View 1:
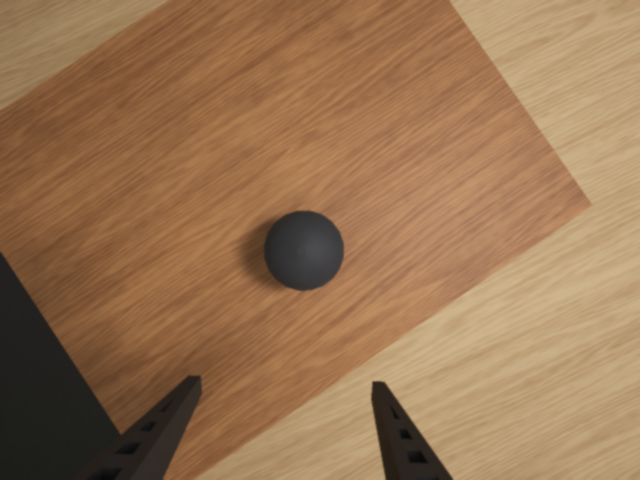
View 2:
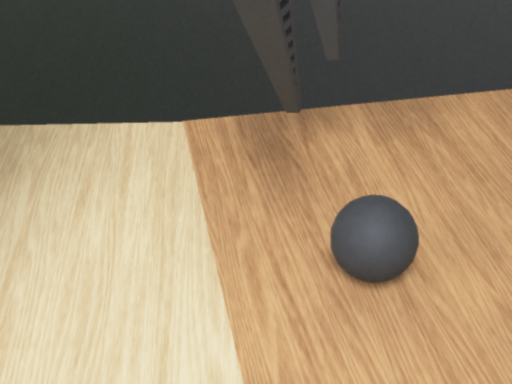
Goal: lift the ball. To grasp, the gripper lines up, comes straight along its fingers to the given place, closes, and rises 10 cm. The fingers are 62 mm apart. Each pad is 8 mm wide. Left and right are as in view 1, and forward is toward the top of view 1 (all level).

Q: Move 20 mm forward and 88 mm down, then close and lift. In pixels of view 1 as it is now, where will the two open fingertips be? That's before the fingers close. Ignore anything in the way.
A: (253, 293) and (347, 296)

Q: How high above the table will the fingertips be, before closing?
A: 43 mm

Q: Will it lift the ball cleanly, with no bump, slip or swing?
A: No.

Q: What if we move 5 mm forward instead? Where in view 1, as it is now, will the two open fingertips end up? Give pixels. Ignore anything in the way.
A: (201, 372) and (371, 377)

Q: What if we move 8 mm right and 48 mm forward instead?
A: (223, 252) and (391, 257)
